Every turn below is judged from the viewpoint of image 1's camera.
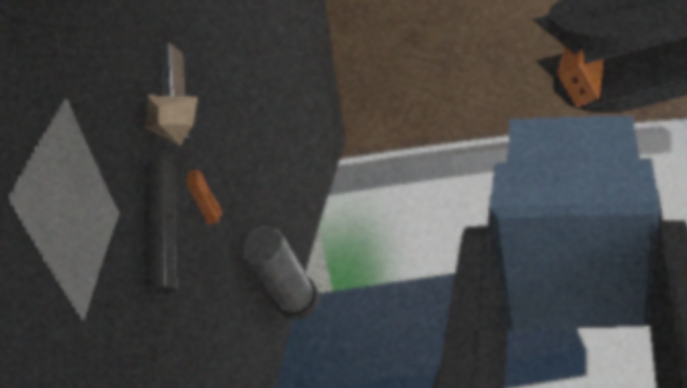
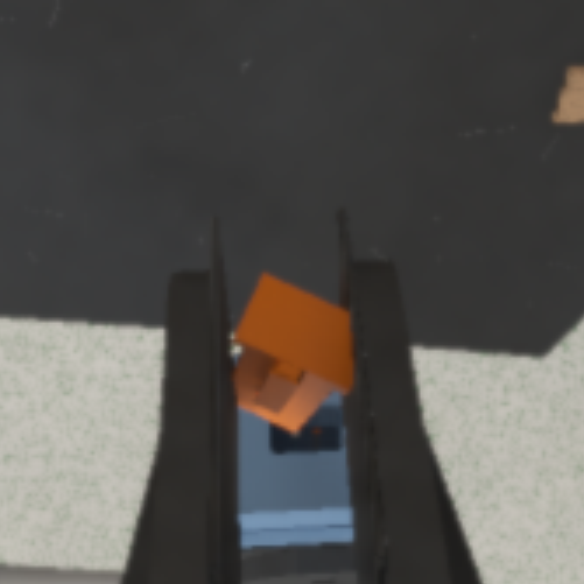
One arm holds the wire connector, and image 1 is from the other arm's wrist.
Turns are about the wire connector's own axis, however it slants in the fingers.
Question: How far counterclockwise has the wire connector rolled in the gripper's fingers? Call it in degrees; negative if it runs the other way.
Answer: +27

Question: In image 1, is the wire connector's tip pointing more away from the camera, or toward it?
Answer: Toward
